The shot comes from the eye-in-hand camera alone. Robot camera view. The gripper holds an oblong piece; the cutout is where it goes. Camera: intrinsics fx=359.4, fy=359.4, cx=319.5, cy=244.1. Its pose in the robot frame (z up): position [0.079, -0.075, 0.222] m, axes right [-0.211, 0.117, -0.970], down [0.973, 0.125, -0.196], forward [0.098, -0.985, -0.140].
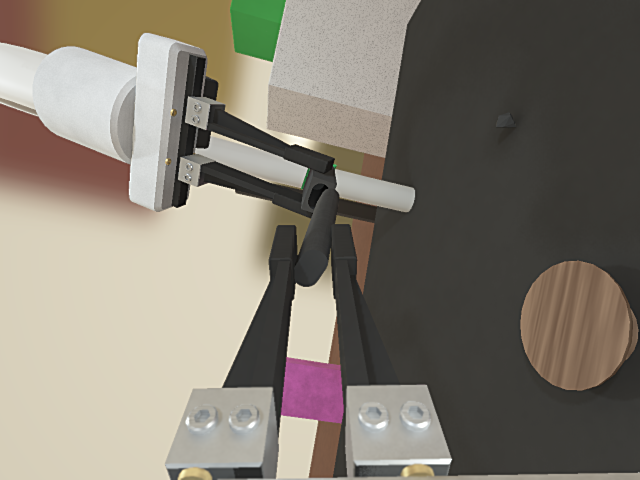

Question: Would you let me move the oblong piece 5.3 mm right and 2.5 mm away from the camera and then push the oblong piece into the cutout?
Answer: No. That move goes the wrong way. Swing the oblong piece's rear end 6 degrees right and 3 degrees away from the camera, pivoting on its leading end. Turn it 10 degrees counterclockwise, as seen from its rear end. Shift the oblong piece 5.3 mm left and 2.5 mm away from the camera. Then slide it straight in.
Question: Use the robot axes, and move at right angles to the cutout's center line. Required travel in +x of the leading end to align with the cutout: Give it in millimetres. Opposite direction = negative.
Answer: 3.6
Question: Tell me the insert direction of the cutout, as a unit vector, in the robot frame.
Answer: [-0.36, -0.93, -0.03]
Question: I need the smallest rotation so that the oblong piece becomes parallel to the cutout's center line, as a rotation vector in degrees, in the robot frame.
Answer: [-6, 2, -1]
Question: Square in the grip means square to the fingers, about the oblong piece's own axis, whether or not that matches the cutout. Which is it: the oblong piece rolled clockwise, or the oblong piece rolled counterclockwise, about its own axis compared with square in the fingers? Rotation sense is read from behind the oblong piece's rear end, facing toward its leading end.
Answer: Clockwise
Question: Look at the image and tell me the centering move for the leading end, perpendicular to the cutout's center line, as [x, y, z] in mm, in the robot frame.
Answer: [3.6, -1.5, 4.4]
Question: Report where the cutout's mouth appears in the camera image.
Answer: (318, 197)
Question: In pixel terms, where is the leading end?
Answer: (327, 201)
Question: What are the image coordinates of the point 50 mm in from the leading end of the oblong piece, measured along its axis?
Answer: (318, 235)
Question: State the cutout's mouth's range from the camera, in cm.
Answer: 22.8 cm
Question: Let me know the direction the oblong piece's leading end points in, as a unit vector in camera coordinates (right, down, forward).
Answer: [0.10, -0.42, 0.90]
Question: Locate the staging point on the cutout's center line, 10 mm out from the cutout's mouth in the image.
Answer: (318, 202)
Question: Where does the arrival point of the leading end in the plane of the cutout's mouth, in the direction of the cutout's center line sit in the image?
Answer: (327, 192)
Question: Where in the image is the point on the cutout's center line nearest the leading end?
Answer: (318, 206)
